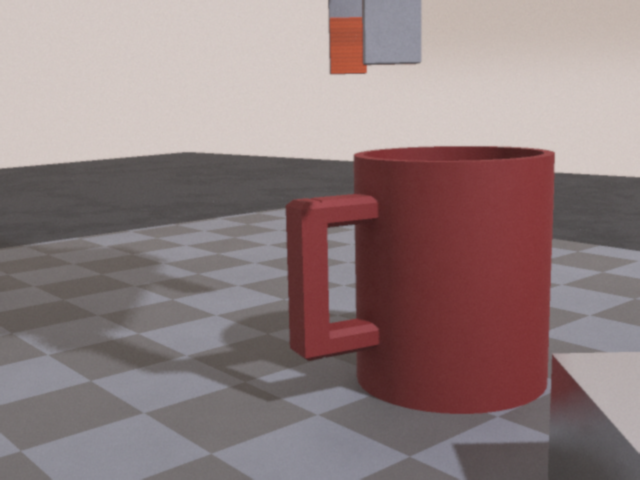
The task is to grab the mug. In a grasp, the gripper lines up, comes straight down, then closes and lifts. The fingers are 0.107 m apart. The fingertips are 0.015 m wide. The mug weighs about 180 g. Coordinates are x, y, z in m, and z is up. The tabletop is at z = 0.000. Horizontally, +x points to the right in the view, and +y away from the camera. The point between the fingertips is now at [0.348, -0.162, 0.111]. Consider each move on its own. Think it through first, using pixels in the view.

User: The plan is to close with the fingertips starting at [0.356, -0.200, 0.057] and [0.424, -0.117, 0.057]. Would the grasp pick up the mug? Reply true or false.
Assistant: Open fingertips: [401, 249] and [548, 205]
Their height above the table: 0.057 m
Way in: clear.
The fingers overlap it by 0.025 m from their tips.
Width at the pads: 0.067 m
Once gripped, the pads press on it about 10° from head-on.
Weight: about 180 g
Center of mass: [436, 284], 0.014 m horizontally from the middle of where it's gripped
The pads can hold that.
Answer: true

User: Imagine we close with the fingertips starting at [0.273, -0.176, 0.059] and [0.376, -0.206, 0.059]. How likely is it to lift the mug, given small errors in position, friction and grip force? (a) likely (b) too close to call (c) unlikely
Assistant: Open fingertips: [143, 236] and [469, 247]
Their height above the table: 0.059 m
Way in: clear.
The fingers overlap it by 0.012 m from their tips.
They meet a corner or a slope.
That's too steep for friction to hold.
Answer: c

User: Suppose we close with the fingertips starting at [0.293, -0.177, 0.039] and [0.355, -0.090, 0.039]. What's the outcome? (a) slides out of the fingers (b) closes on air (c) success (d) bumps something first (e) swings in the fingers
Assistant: Open fingertips: [207, 293] and [374, 241]
Their height above the table: 0.039 m
Way in: clear.
Between the pads: nothing. They close 0.015 m to the side of it.
Answer: b

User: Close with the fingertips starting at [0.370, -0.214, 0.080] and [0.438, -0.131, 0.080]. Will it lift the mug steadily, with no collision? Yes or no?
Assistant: Open fingertips: [455, 177] and [596, 150]
Their height above the table: 0.080 m
Way in: clear.
The fingers overlap it by 0.002 m from their tips.
They meet a corner or a slope.
That's too steep for friction to hold.
Answer: No

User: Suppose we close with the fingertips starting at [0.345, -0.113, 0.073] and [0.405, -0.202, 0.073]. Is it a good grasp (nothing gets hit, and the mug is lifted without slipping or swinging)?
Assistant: Open fingertips: [351, 169] and [566, 193]
Their height above the table: 0.073 m
Way in: clear.
The fingers overlap it by 0.009 m from their tips.
Width at the pads: 0.068 m
Once gripped, the pads press on it head-on.
Weight: about 180 g
Center of mass: [436, 284], 0.004 m horizontally from the middle of where it's gripped
The pads can hold that.
Answer: Yes.
